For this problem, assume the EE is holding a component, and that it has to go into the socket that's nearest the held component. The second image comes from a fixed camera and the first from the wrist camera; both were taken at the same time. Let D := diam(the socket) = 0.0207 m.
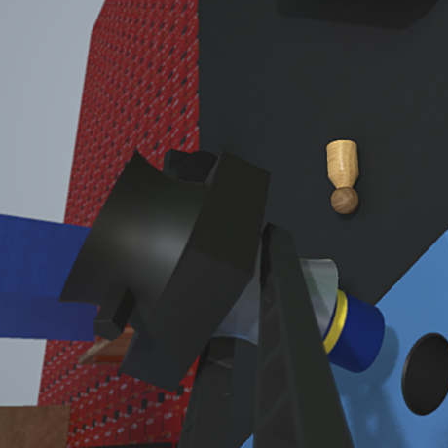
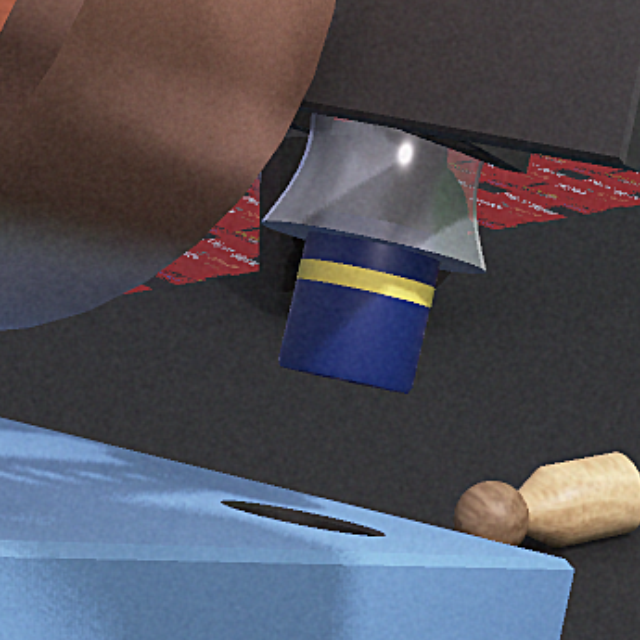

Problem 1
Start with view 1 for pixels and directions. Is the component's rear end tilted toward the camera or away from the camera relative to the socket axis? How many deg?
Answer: Away, 2°

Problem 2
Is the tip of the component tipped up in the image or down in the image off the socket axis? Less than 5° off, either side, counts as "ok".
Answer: ok

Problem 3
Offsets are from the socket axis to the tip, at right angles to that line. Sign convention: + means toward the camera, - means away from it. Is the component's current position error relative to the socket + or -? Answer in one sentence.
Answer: The error is -.

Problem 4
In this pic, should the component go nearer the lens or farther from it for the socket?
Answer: Nearer

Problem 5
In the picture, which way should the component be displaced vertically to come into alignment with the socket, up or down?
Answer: Down
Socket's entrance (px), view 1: [426, 372]
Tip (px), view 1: [366, 339]
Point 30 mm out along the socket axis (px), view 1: [332, 333]
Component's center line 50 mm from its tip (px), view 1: [198, 266]
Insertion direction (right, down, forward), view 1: [0.88, 0.43, 0.21]
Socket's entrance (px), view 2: [303, 518]
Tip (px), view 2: [344, 380]
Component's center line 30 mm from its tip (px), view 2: [393, 163]
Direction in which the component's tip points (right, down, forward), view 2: [-0.21, 0.97, -0.12]
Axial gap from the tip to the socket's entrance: 19 mm
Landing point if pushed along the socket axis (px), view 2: [313, 518]
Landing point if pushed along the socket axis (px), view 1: [423, 363]

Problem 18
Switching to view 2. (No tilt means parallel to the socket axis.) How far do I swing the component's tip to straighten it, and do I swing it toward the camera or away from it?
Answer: 2°, away from the camera

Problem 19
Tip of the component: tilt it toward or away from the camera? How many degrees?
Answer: Away, 2°
